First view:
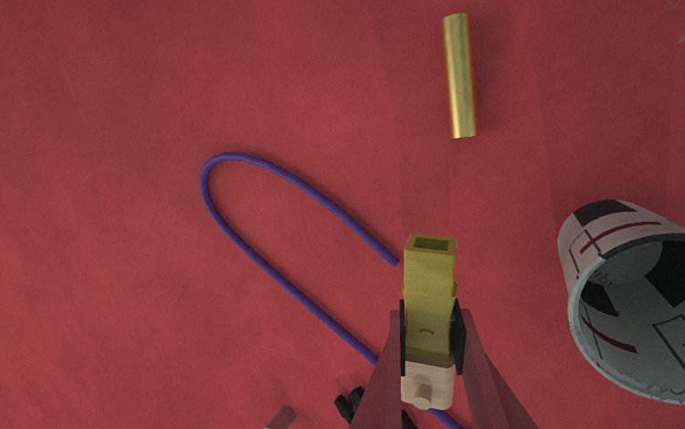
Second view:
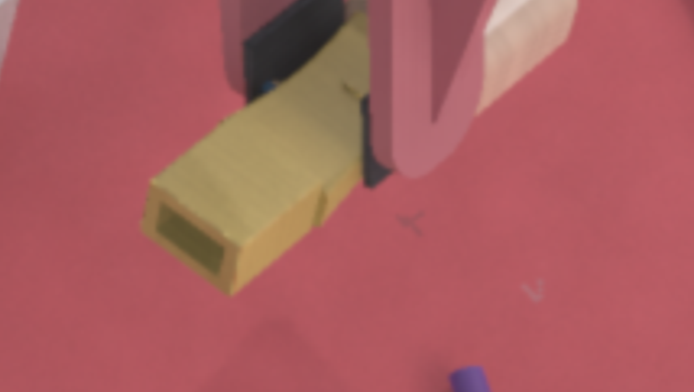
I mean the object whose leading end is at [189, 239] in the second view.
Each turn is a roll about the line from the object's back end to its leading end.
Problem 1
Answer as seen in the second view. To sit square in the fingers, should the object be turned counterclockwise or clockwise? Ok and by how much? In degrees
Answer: 13 deg counterclockwise
